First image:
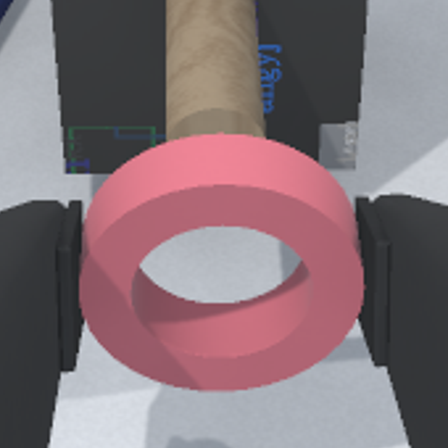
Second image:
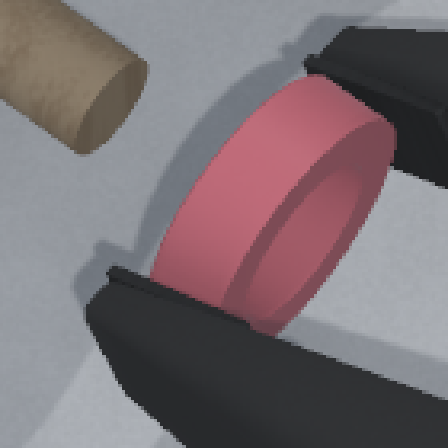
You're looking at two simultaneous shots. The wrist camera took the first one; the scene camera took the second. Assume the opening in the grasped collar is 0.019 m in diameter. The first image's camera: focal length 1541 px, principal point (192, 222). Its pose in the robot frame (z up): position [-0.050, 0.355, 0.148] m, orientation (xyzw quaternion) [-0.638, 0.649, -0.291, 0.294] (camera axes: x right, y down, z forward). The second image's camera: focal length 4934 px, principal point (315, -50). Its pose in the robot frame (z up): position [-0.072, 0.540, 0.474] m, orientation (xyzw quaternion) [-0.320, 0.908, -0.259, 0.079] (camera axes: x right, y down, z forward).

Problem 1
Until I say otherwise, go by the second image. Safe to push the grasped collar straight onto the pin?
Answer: Yes. It's lined up and straight, so slide it straight on.
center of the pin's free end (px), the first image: (215, 148)
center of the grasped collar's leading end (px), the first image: (219, 240)
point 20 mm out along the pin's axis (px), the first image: (220, 265)
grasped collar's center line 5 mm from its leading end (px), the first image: (220, 272)
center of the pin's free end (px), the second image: (111, 107)
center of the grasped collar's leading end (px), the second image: (238, 196)
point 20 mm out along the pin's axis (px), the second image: (264, 217)
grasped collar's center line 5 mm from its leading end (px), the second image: (277, 223)
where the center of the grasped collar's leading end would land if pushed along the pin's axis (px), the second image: (111, 105)
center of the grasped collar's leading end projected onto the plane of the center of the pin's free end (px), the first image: (215, 145)
